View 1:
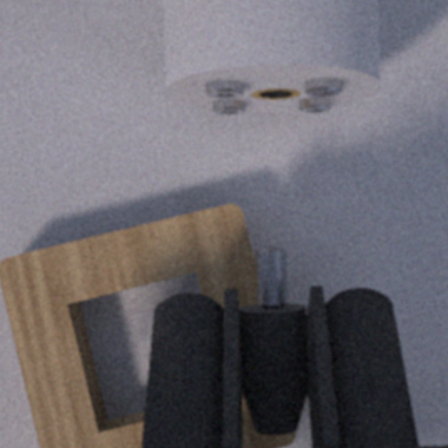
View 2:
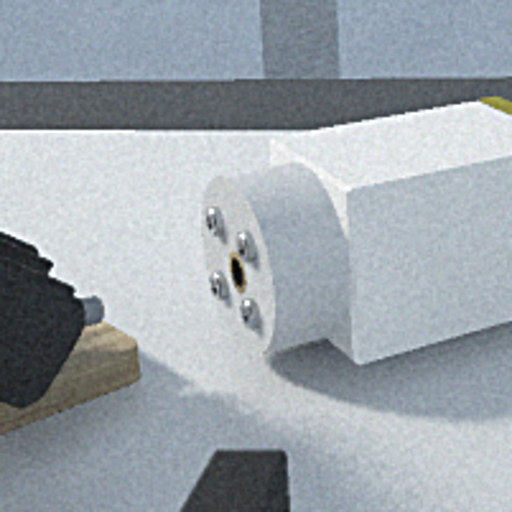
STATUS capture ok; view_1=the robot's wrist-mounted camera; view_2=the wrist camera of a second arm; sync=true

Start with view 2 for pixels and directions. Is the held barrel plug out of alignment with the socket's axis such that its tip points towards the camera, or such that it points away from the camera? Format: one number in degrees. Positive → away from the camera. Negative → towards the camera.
0
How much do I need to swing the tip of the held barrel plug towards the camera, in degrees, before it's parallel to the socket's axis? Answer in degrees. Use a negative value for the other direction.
0
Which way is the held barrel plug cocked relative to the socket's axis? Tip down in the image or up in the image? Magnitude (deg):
0 degrees
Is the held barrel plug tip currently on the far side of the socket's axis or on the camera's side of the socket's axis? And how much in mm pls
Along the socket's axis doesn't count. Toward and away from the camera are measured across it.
far side, 2.0 mm
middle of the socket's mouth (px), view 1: (275, 94)
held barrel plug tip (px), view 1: (271, 246)
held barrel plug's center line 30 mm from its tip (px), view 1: (276, 413)
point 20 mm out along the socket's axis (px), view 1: (278, 206)
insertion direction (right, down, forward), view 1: [-0.03, -1.00, 0.01]
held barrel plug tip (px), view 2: (101, 308)
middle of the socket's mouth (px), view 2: (237, 272)
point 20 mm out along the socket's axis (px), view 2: (140, 295)
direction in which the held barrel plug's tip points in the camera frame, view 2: [0.82, -0.17, 0.55]
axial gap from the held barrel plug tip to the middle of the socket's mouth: 27.2 mm
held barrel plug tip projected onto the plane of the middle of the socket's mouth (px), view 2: (235, 276)
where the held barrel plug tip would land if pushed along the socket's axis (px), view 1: (267, 96)
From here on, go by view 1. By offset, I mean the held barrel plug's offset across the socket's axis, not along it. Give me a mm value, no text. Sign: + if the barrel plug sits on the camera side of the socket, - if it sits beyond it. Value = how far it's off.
-1.4
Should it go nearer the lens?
Yes
